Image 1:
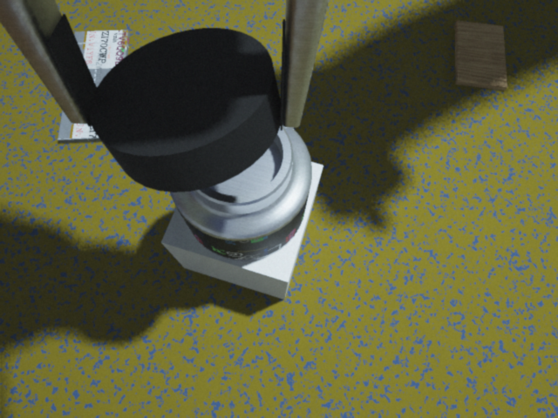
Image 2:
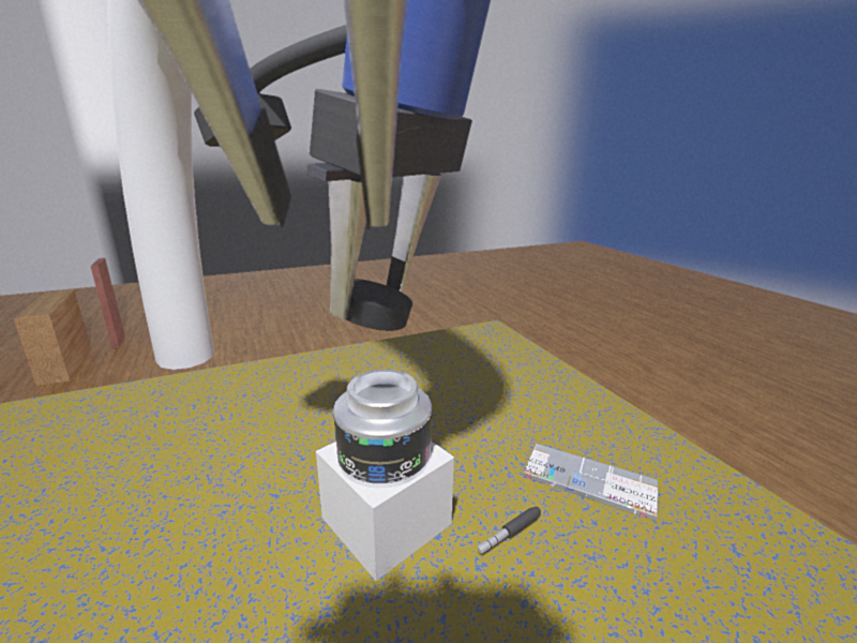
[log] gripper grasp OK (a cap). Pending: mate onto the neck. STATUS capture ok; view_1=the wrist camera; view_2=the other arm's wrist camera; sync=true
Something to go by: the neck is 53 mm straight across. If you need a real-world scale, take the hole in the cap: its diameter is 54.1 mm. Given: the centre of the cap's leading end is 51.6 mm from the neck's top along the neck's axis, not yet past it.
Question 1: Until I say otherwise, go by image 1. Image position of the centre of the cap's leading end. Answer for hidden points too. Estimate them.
(198, 123)
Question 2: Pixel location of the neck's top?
(237, 153)
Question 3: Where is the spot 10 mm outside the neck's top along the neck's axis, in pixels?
(235, 142)
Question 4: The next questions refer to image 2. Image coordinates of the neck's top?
(382, 385)
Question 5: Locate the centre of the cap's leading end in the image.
(369, 313)
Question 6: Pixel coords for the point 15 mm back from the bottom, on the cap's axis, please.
(374, 295)
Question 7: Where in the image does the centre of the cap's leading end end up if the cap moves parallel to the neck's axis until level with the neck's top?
(371, 375)
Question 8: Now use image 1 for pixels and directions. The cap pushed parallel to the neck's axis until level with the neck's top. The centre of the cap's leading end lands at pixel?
(217, 185)
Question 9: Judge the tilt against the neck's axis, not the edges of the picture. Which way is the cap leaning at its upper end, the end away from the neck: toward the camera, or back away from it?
Back away from it
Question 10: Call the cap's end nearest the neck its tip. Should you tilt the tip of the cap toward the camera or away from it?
away
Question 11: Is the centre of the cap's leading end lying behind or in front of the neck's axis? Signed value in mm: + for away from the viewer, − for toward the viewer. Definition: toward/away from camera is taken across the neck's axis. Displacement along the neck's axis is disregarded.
-14.2
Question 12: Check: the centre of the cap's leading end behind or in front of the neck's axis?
In front
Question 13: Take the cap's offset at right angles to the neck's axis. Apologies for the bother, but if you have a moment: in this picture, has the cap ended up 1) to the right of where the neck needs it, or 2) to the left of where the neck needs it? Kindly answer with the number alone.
2
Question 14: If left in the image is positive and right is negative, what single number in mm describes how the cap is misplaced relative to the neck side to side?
+12.5 mm
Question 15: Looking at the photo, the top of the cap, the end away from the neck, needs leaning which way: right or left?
right
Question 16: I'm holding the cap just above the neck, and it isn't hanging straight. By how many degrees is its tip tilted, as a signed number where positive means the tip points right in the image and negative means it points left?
7°
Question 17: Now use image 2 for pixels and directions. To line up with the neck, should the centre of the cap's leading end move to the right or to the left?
Right
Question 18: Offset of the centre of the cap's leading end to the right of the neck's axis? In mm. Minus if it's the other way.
-8.0
